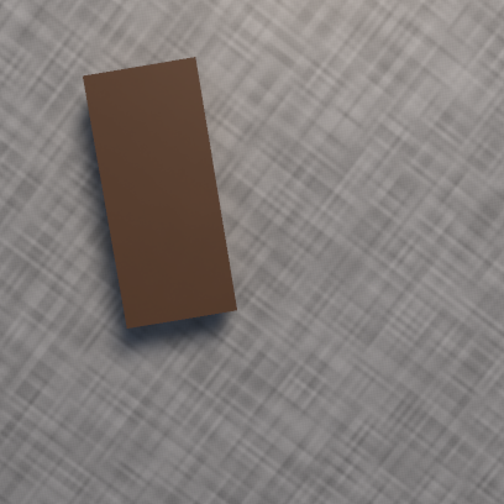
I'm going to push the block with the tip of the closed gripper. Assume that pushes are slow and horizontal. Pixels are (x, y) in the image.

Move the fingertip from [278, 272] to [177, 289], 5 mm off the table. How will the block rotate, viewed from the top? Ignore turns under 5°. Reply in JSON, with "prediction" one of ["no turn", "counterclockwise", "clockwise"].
{"prediction": "clockwise"}
